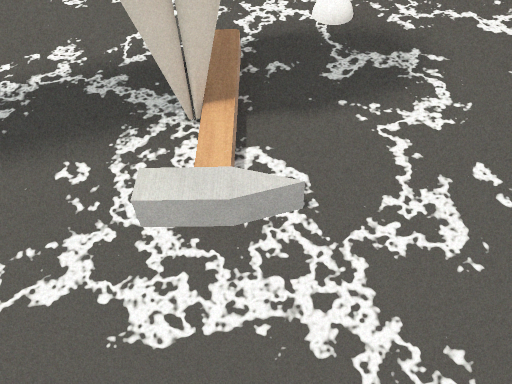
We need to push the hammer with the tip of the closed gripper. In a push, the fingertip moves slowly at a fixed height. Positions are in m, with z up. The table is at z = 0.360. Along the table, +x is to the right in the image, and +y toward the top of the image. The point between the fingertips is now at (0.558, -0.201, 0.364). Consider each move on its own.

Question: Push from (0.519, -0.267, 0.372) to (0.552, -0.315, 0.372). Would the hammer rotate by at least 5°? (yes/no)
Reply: yes

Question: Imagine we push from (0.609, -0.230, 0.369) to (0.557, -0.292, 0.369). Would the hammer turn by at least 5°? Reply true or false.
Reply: true

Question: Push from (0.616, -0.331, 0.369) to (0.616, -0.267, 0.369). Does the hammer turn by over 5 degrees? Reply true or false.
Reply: true

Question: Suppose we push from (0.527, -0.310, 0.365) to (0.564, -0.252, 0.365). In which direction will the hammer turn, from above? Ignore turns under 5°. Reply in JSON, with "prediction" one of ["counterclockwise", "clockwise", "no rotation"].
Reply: {"prediction": "clockwise"}

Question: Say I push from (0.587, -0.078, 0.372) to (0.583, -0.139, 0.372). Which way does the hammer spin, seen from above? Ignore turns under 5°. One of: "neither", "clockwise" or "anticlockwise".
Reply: neither

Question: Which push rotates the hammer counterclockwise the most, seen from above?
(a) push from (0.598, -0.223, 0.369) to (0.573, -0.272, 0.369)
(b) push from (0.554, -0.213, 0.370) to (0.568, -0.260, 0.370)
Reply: (a)
